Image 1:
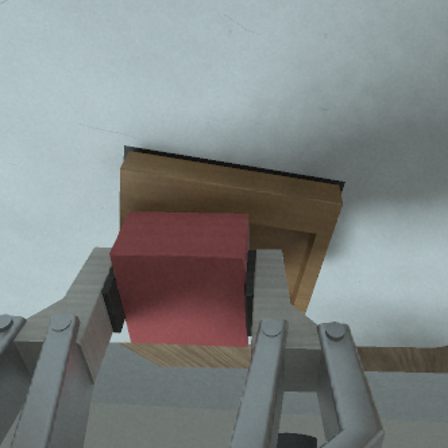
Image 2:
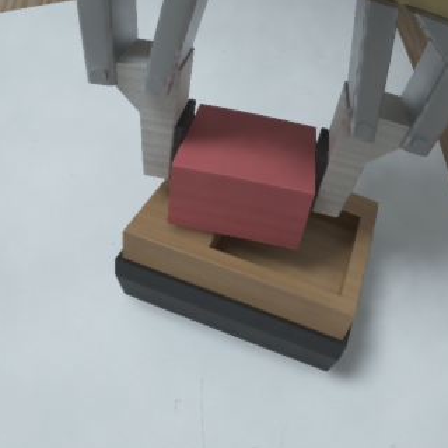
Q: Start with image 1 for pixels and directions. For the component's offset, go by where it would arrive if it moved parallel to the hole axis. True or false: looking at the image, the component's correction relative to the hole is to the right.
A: True

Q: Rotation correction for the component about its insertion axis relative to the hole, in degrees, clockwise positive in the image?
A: +11

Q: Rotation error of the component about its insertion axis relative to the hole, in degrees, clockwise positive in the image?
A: -11

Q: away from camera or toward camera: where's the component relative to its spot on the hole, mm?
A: toward camera, 4 mm

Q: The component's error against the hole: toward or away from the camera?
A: Toward
